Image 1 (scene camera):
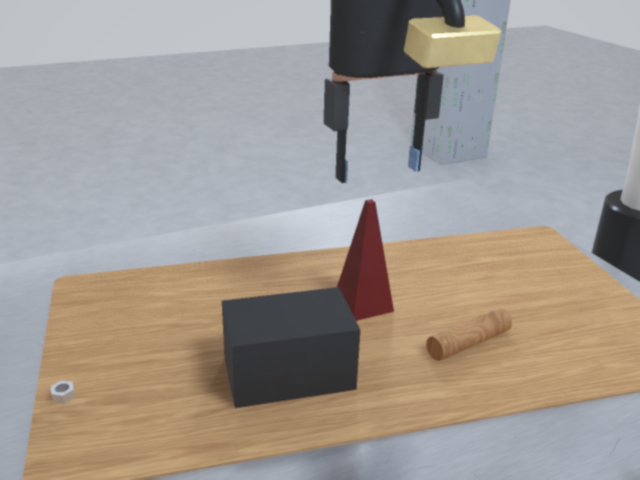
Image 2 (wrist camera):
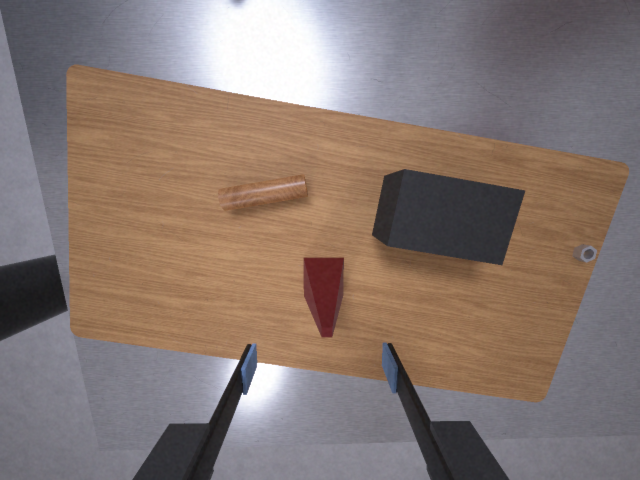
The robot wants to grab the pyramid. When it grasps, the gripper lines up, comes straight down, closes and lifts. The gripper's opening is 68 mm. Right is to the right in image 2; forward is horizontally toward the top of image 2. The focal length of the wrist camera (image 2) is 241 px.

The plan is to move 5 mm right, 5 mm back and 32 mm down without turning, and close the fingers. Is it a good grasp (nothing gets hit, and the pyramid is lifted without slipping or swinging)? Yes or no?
Yes

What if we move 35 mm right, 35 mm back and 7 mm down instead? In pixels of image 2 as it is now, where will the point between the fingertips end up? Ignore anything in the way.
(377, 399)

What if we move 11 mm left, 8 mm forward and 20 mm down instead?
(302, 321)

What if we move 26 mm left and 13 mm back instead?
(273, 376)

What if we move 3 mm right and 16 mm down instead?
(324, 337)
